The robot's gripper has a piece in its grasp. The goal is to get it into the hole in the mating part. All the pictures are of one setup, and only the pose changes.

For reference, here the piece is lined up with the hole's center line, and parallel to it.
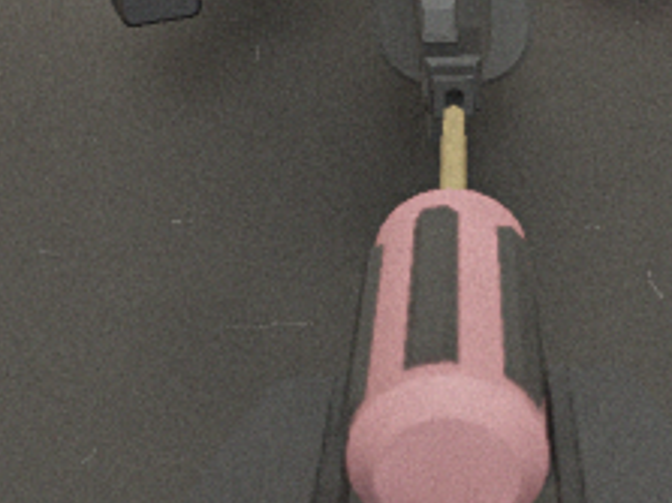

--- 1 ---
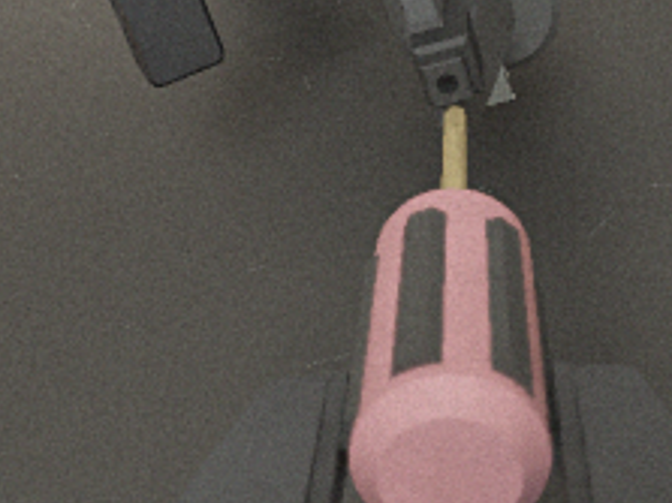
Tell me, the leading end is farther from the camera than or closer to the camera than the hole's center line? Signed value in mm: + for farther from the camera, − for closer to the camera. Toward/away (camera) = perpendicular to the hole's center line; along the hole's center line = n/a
5.6

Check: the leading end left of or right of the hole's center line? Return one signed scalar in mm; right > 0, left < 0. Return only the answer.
1.5

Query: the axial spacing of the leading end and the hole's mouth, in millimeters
0.2

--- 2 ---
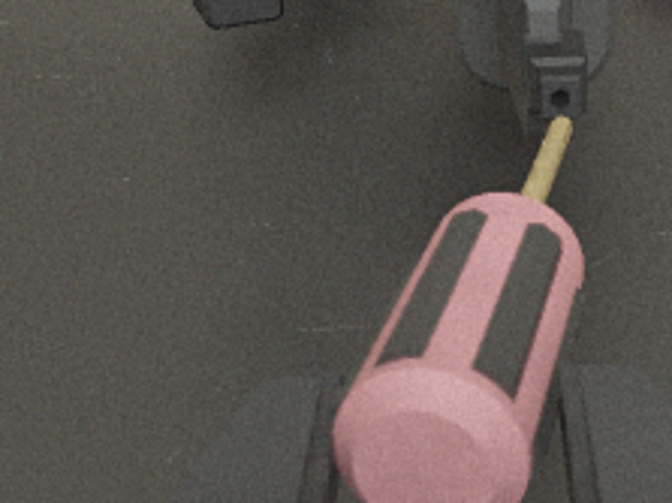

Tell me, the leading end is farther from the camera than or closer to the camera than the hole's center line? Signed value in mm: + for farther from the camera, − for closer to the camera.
1.1

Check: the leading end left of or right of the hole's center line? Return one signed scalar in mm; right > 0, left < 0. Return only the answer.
-0.2

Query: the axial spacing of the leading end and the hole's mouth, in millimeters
10.1

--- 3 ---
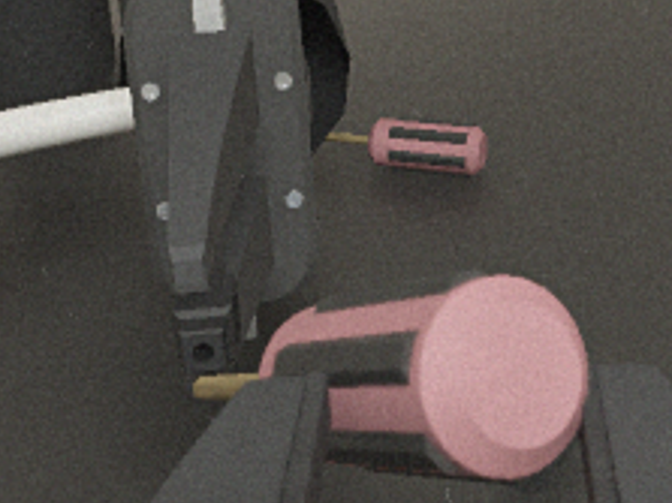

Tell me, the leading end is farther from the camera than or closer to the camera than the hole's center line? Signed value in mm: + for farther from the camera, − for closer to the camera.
1.8

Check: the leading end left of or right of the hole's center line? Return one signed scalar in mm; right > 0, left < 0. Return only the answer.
0.7

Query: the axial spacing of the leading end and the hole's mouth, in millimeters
9.9

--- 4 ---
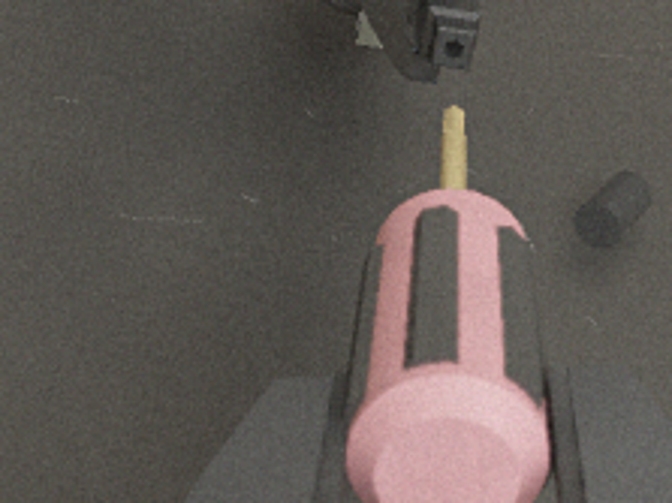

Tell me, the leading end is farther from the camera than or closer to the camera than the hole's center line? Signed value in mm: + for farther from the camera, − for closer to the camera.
1.0

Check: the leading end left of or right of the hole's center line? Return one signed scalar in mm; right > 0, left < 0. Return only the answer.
-2.5

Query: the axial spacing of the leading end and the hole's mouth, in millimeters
24.9

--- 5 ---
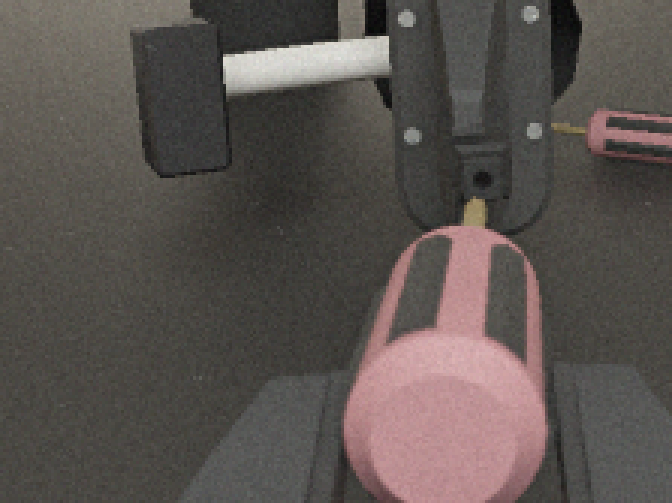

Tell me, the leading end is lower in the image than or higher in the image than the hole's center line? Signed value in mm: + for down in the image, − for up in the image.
2.3

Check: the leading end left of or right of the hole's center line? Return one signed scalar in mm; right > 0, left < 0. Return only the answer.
-1.1

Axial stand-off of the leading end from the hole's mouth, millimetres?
Can't tell exactly from nearly end-on: probably 6 to 30 mm. A look from the side would help.

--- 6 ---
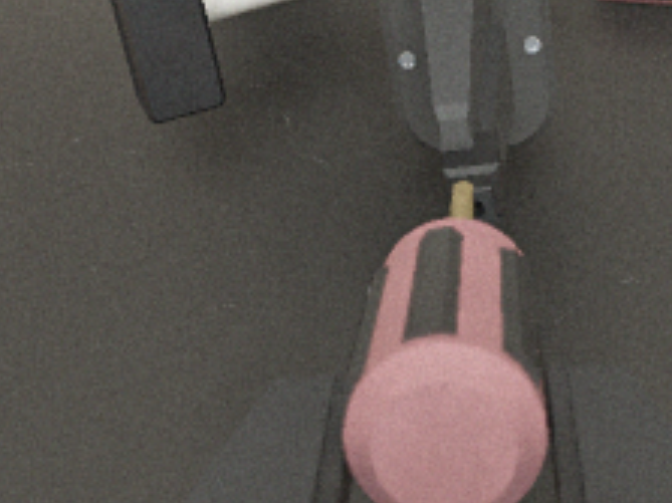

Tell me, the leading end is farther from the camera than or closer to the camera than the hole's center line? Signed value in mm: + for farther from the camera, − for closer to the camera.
-4.8

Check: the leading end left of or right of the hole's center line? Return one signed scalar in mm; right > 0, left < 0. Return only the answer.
-2.0

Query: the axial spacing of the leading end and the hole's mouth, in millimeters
2.0

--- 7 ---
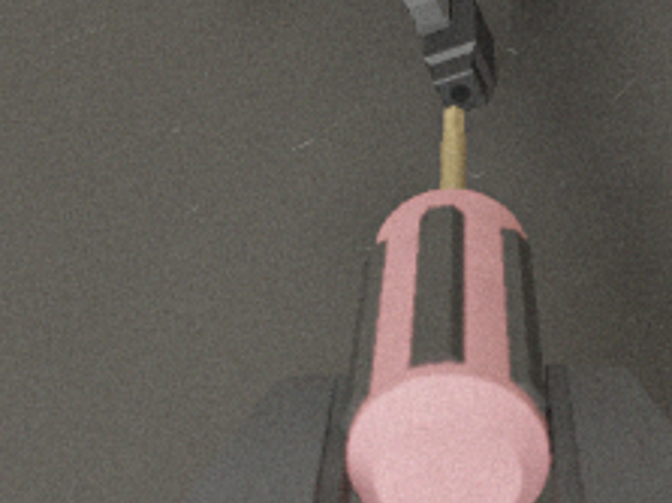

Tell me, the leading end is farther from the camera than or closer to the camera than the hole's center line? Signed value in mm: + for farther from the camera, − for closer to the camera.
-3.0

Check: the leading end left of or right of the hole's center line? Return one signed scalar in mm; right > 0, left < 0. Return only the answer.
-1.2

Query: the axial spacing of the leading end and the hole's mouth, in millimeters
10.6
